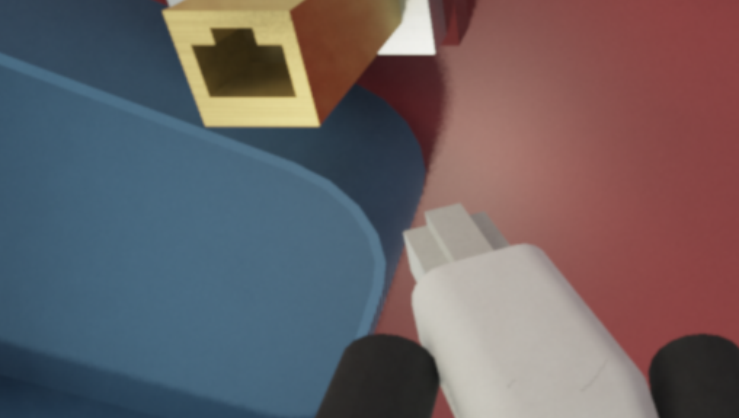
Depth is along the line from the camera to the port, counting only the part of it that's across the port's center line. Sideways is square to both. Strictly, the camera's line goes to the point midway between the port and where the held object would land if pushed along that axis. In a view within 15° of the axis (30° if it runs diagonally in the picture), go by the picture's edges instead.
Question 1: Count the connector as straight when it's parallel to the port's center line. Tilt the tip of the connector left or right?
Right
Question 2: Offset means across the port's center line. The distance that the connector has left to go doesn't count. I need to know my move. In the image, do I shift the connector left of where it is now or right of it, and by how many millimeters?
Left of it, 33.8 mm
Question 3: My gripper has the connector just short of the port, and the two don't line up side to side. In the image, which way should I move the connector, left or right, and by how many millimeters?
Left, 33.8 mm
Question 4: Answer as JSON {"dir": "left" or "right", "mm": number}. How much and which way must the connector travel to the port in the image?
{"dir": "left", "mm": 33.8}
